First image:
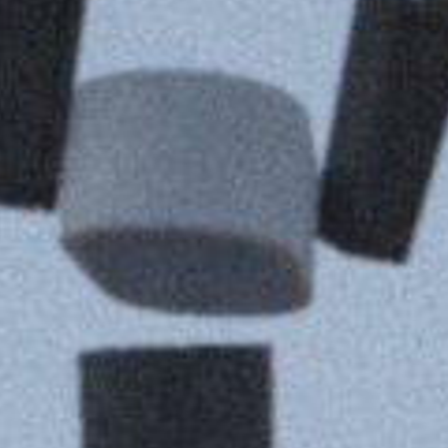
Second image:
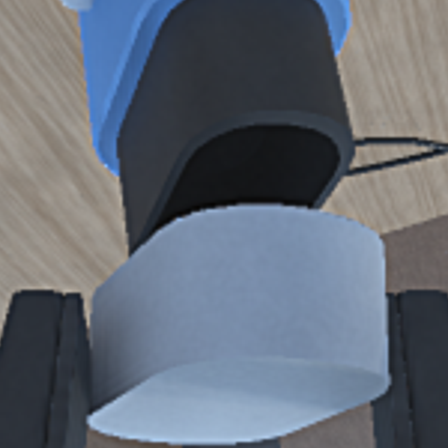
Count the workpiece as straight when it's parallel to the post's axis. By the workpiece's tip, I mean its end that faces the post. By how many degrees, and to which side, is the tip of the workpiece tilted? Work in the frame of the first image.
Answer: 5° to the left
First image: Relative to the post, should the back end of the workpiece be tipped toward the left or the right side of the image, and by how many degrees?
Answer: Toward the left side, 5 degrees
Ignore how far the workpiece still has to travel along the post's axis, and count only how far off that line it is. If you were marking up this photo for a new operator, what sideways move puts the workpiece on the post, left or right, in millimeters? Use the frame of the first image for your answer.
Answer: Left, 1.5 mm
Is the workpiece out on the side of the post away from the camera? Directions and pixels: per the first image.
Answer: Yes
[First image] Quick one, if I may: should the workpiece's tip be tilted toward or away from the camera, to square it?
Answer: Away
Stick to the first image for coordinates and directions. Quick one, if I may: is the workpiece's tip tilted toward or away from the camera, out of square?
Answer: Toward
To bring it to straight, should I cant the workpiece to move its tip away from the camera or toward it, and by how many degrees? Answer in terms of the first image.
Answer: Tip away from the camera, 11°
